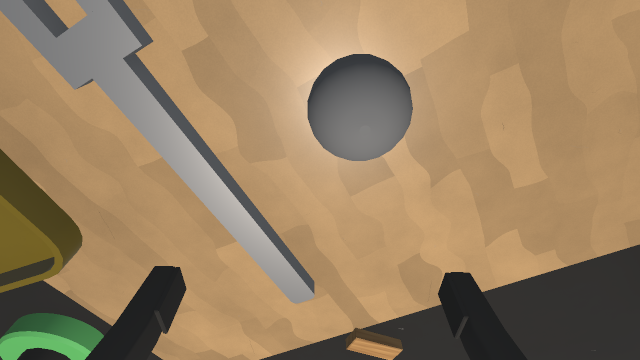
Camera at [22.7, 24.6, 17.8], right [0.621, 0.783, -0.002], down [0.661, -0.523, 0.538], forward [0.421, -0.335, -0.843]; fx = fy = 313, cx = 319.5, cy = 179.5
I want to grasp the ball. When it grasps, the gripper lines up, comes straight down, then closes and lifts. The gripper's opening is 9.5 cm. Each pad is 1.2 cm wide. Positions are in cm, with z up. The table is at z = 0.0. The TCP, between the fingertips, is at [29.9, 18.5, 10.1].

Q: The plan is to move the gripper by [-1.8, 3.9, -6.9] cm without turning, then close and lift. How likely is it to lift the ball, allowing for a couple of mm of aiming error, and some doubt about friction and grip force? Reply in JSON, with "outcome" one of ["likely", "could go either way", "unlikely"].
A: {"outcome": "likely"}
